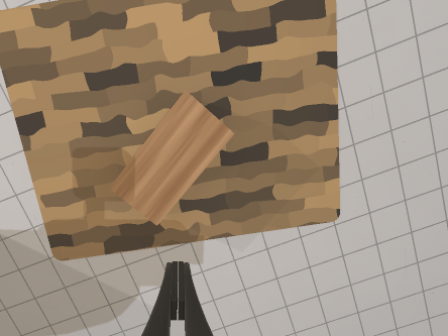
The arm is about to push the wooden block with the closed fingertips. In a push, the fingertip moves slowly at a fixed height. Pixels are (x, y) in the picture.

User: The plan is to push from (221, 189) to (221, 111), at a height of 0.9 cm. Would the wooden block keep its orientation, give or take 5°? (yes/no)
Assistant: no
